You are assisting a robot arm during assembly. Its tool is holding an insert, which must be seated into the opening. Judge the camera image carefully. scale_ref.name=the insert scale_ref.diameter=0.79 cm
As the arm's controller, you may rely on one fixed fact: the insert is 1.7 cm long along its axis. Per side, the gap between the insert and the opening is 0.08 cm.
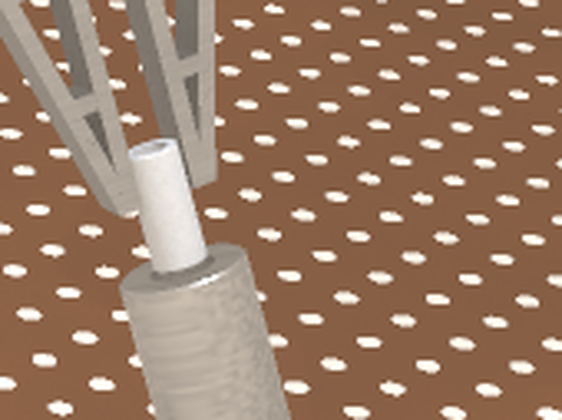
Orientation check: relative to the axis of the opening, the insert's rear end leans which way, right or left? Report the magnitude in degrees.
0°
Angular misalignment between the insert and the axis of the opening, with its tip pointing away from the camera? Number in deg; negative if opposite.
0
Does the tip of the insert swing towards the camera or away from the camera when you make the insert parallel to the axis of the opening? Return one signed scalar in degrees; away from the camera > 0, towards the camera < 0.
0
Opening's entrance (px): (182, 267)
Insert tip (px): (180, 261)
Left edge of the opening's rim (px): (149, 277)
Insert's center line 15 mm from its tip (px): (153, 162)
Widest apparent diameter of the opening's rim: 68 px
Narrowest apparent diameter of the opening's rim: 19 px
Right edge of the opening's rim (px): (214, 258)
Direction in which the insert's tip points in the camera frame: [0.29, 0.88, 0.37]
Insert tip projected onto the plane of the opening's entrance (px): (182, 267)
